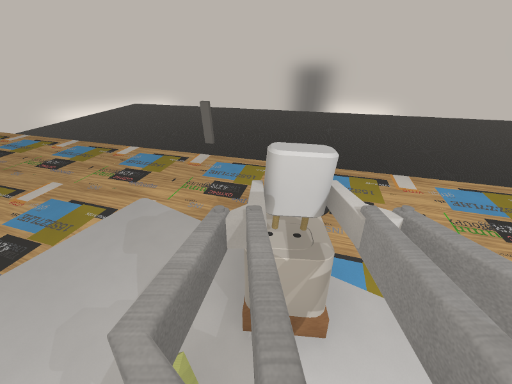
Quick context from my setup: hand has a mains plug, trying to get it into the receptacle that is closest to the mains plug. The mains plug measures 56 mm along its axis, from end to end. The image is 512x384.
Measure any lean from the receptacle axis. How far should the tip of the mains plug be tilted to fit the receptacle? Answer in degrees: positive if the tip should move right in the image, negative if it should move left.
+4.5°

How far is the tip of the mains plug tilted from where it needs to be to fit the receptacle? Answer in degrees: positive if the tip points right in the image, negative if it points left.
-4.5°

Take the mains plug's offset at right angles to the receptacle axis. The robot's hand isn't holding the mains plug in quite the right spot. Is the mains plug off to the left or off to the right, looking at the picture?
It's off to the right.

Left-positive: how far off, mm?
-3.7 mm

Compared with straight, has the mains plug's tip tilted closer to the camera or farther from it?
Farther from the camera.

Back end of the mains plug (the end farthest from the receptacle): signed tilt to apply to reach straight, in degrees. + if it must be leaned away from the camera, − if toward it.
5.4°

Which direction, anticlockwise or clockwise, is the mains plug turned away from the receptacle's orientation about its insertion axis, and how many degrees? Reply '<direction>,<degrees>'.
anticlockwise,5.3

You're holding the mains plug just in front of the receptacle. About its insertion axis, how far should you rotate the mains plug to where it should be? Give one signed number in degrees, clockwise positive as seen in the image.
+5.3°

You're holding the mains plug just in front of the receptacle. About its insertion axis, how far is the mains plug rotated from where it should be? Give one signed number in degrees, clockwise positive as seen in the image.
-5.3°
